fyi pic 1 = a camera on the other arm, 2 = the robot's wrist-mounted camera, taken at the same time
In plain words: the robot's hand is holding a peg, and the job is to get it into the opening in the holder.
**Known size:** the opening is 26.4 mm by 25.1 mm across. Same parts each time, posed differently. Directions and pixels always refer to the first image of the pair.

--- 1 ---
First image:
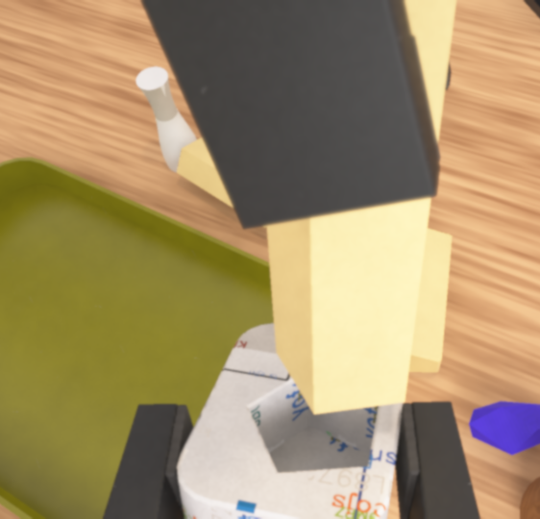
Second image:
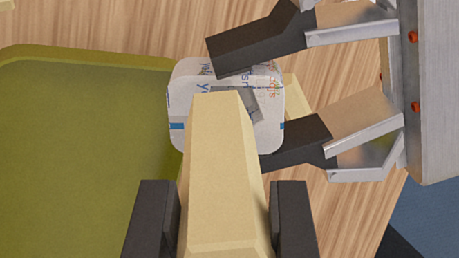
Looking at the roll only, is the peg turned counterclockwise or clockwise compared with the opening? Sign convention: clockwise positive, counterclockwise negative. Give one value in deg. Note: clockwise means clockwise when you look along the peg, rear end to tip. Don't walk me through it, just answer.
-3
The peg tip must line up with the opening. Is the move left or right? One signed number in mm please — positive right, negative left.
-5.2
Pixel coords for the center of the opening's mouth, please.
(317, 419)
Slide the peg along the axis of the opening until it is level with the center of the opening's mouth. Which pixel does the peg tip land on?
(344, 404)

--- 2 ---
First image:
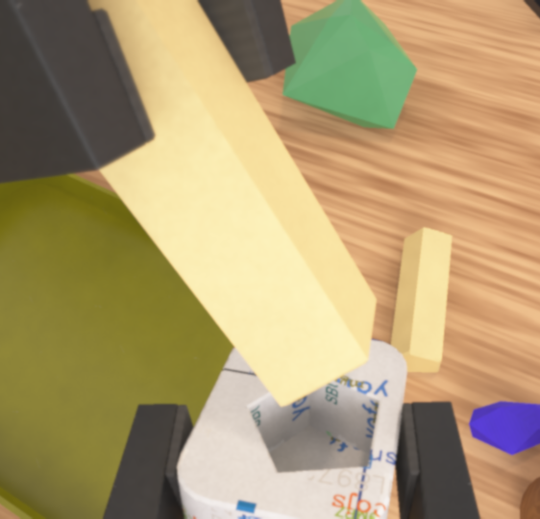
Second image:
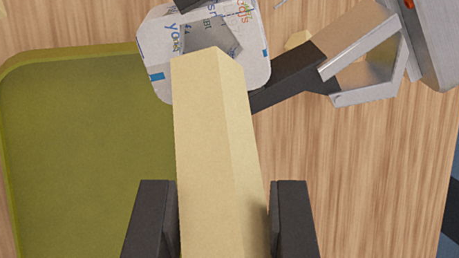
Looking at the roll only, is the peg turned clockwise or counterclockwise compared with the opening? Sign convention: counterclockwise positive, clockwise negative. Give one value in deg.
3
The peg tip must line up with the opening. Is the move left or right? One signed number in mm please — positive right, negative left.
0.0
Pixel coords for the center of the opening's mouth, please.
(317, 419)
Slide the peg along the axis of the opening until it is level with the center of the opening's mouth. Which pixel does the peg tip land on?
(317, 419)

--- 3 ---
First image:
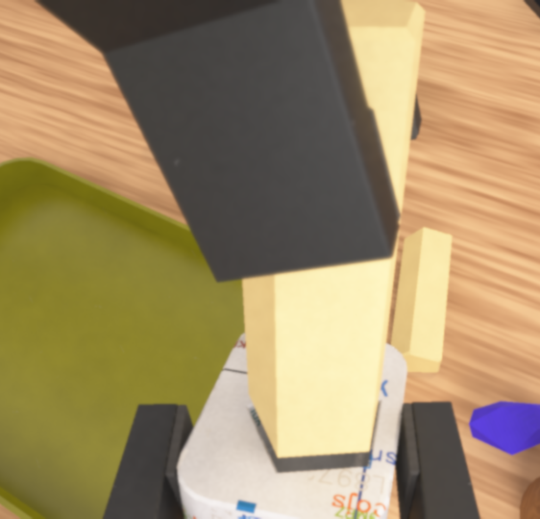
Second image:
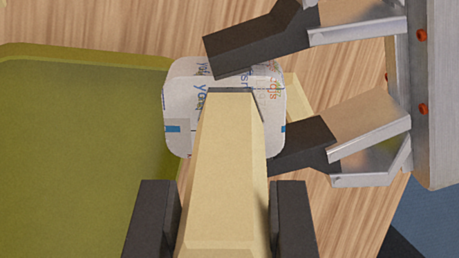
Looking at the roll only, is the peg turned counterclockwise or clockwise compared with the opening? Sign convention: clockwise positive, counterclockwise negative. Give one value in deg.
0
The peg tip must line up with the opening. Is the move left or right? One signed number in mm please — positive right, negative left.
0.0
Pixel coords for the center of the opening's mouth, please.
(317, 419)
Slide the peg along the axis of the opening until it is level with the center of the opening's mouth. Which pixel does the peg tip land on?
(317, 419)
